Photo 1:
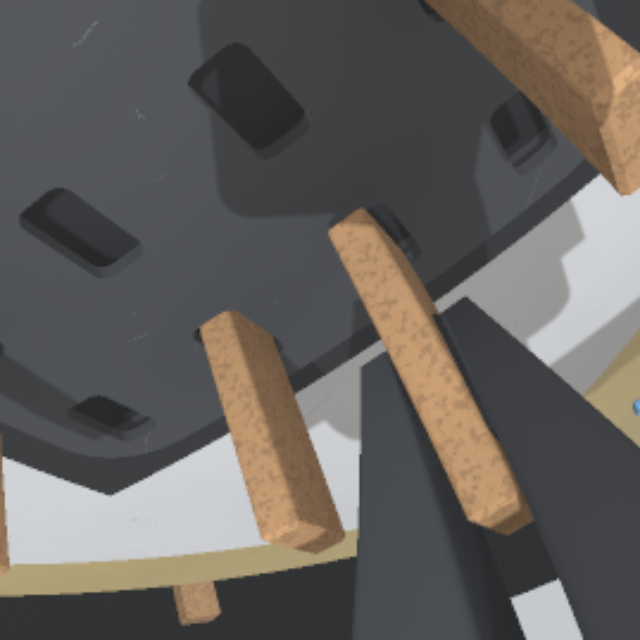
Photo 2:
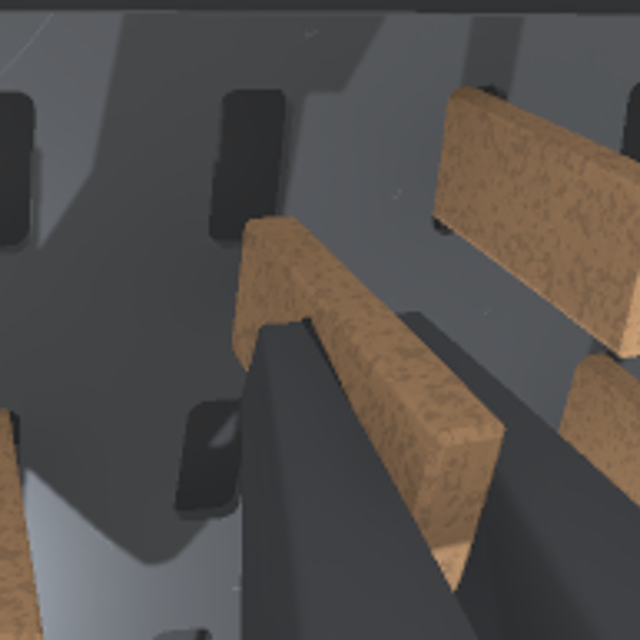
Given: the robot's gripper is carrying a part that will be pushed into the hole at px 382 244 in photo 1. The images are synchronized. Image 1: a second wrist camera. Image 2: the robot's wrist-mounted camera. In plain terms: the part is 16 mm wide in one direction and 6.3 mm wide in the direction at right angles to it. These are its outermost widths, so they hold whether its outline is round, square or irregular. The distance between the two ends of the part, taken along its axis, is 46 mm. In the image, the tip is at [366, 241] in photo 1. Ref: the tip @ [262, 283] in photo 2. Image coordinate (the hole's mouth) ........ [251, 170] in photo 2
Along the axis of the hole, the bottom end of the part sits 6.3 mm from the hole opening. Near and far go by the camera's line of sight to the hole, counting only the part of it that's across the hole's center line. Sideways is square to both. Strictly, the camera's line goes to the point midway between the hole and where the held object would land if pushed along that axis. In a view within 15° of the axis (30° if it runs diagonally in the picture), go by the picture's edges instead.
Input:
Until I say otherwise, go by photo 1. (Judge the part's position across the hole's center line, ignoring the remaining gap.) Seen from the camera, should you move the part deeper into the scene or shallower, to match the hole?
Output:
Deeper
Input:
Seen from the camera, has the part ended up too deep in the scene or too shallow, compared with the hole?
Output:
Too shallow
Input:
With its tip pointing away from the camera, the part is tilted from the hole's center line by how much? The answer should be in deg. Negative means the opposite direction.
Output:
-0.3
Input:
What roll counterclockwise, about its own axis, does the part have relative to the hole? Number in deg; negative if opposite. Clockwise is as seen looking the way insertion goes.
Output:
0.0
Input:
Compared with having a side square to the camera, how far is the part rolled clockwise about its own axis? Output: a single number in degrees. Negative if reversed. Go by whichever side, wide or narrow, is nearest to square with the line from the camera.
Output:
-8.4
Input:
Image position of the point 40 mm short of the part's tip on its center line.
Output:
[491, 477]
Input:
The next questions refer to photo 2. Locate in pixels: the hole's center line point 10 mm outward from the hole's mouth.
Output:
[280, 198]
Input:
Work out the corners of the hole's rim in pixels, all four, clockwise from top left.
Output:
[219, 89], [294, 88], [279, 245], [206, 249]
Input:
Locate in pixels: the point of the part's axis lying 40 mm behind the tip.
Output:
[419, 483]
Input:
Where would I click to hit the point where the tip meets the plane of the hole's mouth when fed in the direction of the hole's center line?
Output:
[245, 261]
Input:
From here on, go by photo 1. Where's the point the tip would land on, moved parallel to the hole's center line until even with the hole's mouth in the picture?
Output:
[350, 213]
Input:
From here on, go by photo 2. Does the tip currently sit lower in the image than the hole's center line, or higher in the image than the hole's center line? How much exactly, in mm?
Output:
Lower, 11 mm
